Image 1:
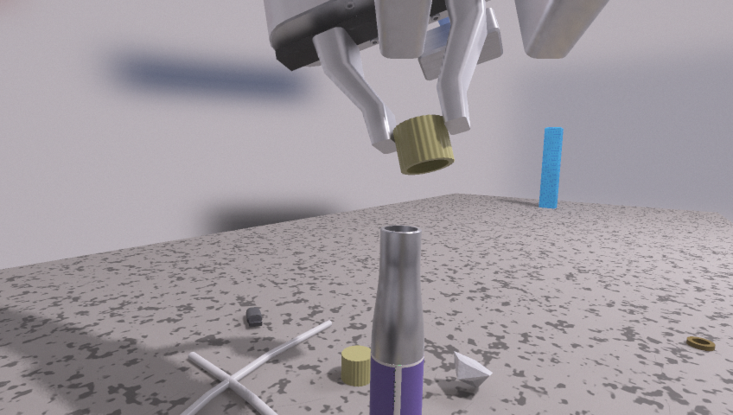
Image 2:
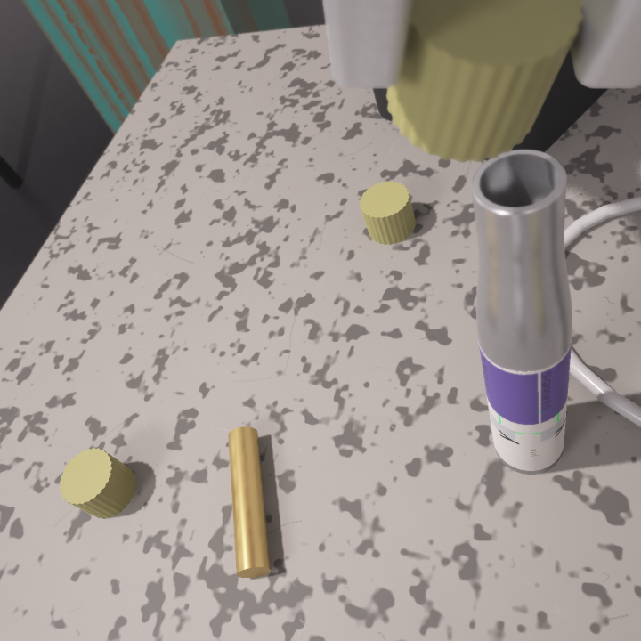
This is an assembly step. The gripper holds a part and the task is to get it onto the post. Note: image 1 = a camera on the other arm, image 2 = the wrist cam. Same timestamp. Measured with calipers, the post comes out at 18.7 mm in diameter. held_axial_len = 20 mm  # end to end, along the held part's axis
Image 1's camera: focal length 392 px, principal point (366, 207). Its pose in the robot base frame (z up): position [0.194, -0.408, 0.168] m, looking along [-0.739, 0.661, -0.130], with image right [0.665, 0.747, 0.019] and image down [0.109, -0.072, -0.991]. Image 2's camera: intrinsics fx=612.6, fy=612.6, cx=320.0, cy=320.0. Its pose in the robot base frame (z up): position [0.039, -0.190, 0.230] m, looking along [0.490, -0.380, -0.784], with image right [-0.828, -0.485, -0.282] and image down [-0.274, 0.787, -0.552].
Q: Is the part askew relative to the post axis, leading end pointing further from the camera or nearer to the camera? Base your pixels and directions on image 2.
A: Further
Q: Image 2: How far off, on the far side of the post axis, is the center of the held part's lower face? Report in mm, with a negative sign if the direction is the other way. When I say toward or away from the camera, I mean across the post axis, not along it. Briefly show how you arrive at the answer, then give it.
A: Image 2: leading end at (460, 101), post at (517, 179)
Image 1: leading end at (427, 166), post at (401, 228)
Let g be the gap along the axis, d the offset away from image 2's camera, and s the offset to the right in image 2
s ≈ -8.8 mm
In image 2 it looks 13.7 mm out along the axis: 0.72 g + 0.7 d + 0.03 s = 13.7
In image 1 it looks 28.4 mm out along the axis: 0.98 g - 0.17 d + 0.06 s = 28.4
Solving: g = 28.0 mm, d = -8.8 mm
=> -8.8
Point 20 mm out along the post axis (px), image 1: (402, 184)
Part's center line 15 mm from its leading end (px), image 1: (421, 135)
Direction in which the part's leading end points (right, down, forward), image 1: [0.17, 0.97, -0.17]
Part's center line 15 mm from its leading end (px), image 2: (483, 26)
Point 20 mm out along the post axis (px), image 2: (514, 98)
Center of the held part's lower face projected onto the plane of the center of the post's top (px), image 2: (475, 216)
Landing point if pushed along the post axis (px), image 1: (425, 227)
